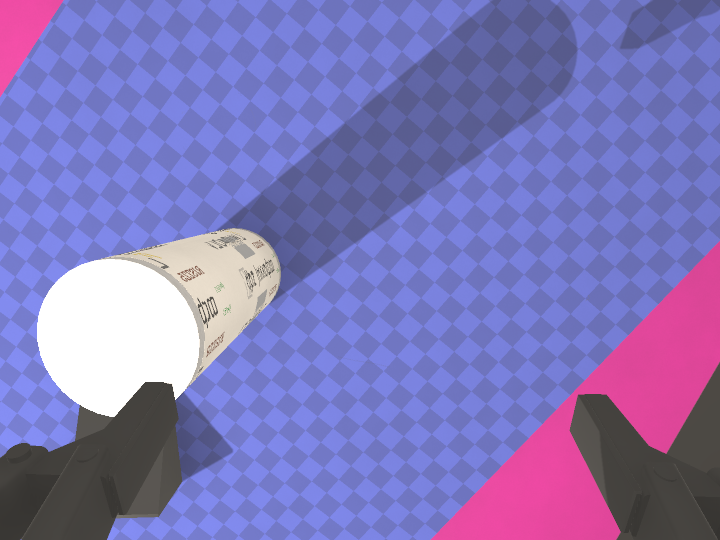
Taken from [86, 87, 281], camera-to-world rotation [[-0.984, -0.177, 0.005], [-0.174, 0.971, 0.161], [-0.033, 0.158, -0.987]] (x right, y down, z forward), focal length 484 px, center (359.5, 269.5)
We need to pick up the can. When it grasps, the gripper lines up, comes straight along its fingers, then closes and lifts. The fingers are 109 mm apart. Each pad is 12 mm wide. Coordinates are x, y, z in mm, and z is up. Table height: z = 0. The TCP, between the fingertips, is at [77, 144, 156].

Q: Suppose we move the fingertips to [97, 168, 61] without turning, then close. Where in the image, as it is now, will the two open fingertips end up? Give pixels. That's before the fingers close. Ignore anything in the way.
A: [210, 354] and [438, 360]

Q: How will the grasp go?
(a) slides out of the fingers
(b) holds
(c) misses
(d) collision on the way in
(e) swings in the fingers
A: d
